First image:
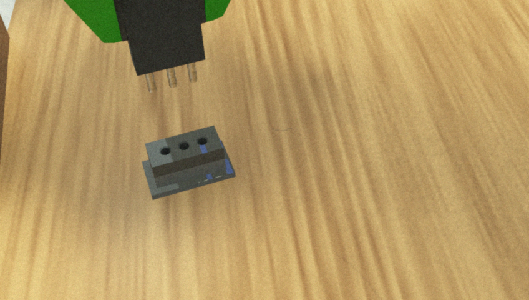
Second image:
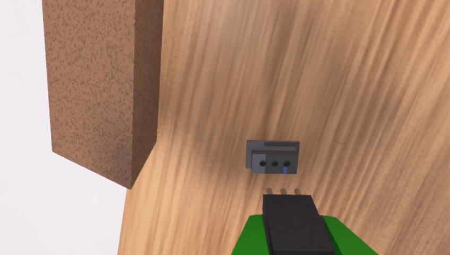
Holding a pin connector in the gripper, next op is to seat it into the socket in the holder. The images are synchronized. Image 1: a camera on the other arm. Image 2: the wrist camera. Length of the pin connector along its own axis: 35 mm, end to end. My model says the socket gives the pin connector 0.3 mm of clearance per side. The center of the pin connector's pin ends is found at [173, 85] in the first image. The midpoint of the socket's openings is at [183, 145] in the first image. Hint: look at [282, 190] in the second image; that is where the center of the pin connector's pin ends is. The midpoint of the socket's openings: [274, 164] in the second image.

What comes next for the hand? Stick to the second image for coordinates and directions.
It's lined up and straight, so slide it straight in.

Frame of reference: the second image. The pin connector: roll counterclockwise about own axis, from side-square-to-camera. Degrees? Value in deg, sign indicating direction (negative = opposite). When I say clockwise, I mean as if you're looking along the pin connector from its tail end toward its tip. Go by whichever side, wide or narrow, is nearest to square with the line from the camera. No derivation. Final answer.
-18
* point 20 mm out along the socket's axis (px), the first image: [173, 88]
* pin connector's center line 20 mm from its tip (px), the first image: [160, 15]
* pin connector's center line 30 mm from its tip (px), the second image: [299, 246]
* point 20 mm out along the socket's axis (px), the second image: [281, 188]
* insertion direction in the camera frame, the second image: [0.01, -0.35, 0.94]
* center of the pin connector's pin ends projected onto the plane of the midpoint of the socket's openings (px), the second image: [275, 164]
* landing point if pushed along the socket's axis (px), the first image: [184, 145]
